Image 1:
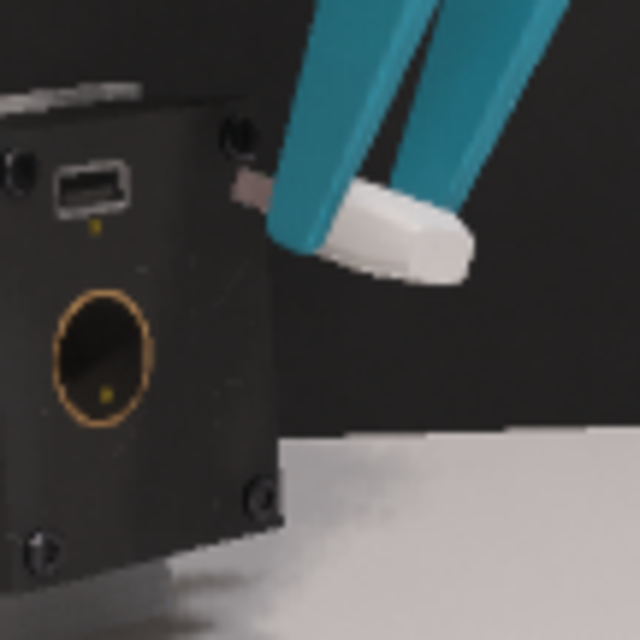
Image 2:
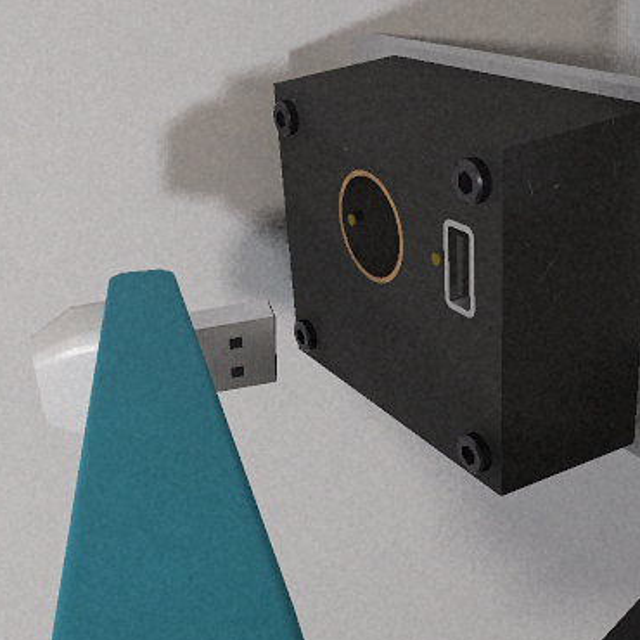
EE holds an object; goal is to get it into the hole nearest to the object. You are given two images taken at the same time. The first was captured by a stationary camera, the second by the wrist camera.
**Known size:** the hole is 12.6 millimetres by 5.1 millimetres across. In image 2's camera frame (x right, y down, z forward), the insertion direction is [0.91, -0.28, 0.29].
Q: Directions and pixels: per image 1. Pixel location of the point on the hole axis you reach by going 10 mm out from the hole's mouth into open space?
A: [140, 190]
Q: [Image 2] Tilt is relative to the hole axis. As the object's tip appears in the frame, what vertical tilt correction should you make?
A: Tip tilted up
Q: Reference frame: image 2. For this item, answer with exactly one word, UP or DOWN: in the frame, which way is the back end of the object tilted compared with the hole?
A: UP
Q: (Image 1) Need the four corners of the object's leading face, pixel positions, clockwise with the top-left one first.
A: [239, 166], [295, 177], [286, 208], [230, 197]
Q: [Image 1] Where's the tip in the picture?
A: [263, 187]
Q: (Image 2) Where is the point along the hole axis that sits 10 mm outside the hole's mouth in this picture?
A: [402, 286]
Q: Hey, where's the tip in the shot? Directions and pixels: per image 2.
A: [272, 340]
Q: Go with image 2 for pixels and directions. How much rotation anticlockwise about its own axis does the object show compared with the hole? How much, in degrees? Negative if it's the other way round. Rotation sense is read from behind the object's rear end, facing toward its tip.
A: -14
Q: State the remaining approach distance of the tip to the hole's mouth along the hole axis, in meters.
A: 0.0323 m
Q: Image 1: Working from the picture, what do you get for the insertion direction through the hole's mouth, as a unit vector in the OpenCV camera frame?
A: [-0.73, -0.01, 0.69]
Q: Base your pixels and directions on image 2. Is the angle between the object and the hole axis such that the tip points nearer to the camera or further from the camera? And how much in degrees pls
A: 12° nearer
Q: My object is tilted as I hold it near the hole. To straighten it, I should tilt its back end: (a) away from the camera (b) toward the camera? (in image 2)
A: b
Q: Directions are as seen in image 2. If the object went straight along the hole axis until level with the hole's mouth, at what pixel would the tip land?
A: [462, 280]
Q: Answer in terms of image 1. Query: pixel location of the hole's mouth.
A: [91, 189]
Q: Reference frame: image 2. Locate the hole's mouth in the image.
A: [459, 268]
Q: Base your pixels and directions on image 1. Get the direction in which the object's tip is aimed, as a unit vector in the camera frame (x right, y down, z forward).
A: [-0.71, -0.26, 0.66]
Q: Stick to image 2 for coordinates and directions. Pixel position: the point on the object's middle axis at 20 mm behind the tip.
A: [132, 365]
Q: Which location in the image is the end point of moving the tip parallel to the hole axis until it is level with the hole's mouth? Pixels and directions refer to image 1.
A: [99, 183]
